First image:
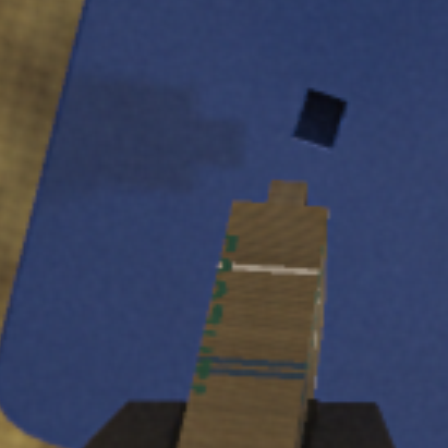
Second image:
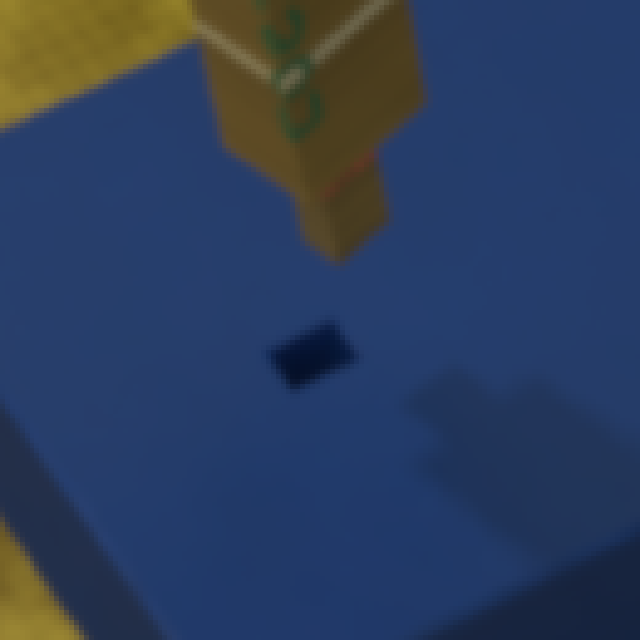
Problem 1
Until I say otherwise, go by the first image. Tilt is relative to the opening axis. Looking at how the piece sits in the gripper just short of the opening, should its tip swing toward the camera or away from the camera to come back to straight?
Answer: Its tip should swing 6.2° toward the camera.

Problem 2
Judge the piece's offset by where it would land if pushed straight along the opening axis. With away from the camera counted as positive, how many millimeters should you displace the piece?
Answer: -2.3 mm

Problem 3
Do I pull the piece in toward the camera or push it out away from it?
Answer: Pull it in toward the camera, 2.3 mm.

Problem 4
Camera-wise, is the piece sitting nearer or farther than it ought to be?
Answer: farther

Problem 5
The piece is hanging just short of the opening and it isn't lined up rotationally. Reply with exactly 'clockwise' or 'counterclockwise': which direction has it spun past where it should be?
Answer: counterclockwise

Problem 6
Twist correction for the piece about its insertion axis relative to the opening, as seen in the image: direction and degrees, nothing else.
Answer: clockwise 14.6°

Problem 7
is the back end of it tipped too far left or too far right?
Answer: right
